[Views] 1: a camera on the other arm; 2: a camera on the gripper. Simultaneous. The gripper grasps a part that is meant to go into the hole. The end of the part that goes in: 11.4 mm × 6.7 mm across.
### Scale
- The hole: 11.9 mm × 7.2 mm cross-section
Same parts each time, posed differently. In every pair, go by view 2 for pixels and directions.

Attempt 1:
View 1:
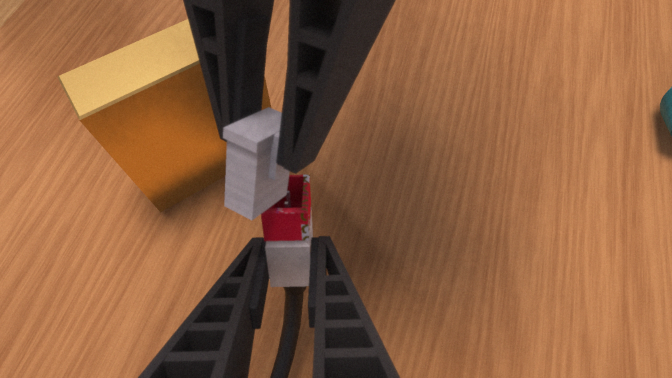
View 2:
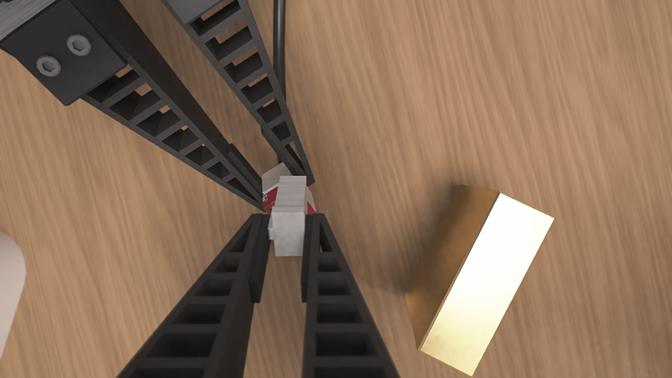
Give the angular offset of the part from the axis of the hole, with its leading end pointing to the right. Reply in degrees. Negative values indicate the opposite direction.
9.3
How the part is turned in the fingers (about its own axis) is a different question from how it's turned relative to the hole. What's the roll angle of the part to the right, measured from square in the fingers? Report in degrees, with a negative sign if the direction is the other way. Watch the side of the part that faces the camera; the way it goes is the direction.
0.0
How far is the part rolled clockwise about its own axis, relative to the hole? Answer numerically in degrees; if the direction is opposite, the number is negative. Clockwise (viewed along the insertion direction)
30.3
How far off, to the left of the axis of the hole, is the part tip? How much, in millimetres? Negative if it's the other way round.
-1.6
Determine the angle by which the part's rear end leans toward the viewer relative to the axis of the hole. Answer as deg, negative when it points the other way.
-5.0
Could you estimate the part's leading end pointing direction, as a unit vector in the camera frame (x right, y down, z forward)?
[-0.01, -0.54, 0.84]

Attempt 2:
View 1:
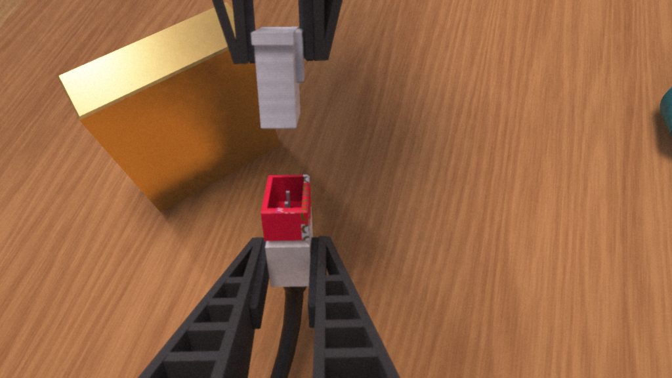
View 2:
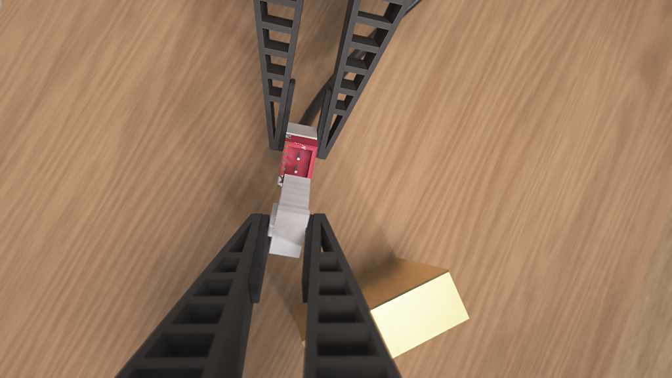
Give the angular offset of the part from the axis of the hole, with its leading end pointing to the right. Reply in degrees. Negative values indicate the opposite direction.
1.4
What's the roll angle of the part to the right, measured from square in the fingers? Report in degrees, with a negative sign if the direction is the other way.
12.8
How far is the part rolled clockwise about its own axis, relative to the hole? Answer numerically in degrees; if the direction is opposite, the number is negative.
0.7
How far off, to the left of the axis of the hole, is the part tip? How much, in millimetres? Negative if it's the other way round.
0.3
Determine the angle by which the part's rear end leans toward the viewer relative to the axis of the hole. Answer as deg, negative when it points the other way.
-9.8
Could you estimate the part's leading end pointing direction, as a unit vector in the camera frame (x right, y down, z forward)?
[-0.01, -0.54, 0.84]

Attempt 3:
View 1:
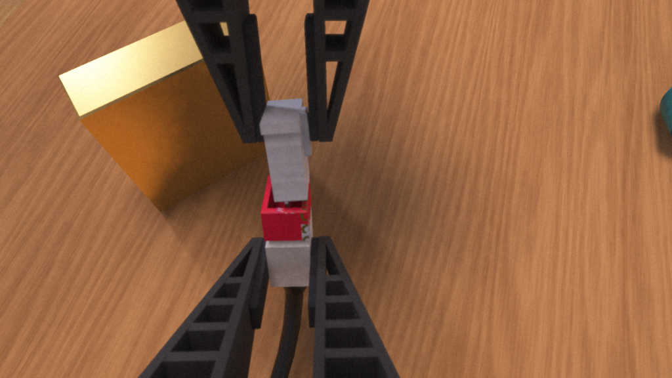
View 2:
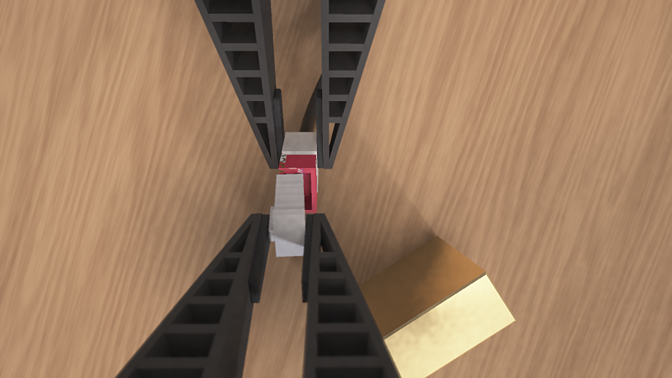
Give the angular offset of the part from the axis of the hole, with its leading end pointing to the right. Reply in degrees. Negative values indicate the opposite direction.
-3.7
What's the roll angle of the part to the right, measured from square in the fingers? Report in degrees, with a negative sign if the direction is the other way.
0.1
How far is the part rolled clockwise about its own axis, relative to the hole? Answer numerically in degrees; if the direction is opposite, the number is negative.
0.0
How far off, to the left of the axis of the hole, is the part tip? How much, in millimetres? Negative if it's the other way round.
1.9
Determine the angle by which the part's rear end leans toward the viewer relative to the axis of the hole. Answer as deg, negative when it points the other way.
-3.4
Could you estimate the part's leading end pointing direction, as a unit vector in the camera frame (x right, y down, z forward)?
[-0.07, -0.59, 0.80]

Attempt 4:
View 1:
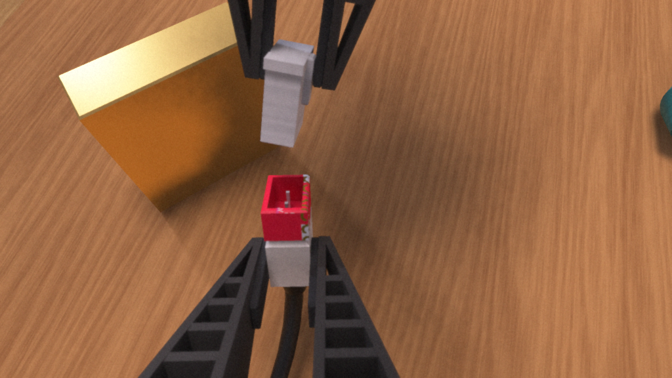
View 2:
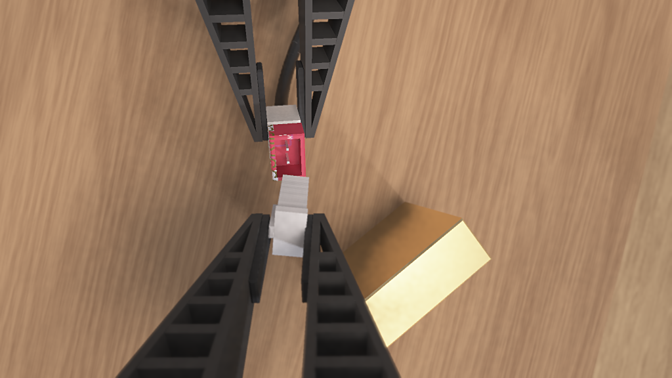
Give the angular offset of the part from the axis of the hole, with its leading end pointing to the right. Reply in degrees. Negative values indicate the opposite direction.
9.7
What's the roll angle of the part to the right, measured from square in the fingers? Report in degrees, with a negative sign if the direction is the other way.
7.0
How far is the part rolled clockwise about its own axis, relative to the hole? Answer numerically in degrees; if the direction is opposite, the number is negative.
7.0
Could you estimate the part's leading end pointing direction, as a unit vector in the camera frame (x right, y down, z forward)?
[-0.01, -0.54, 0.84]

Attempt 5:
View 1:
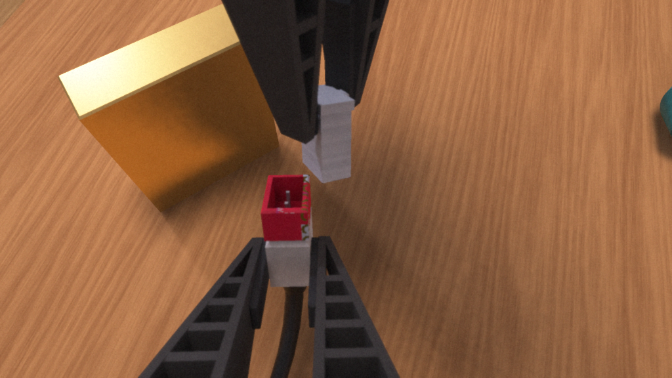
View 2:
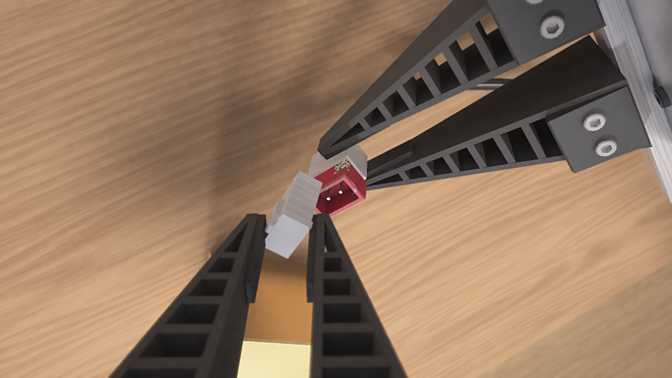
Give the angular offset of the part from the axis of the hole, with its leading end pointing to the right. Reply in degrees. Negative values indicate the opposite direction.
4.1
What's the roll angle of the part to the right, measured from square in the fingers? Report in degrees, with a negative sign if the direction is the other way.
28.5
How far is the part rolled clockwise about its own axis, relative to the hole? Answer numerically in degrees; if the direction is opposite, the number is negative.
-24.1
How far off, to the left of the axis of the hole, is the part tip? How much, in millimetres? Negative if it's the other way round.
8.9
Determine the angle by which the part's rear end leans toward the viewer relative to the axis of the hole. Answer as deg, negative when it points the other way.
-3.8
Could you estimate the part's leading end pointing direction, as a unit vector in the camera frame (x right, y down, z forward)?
[0.16, -0.63, 0.76]
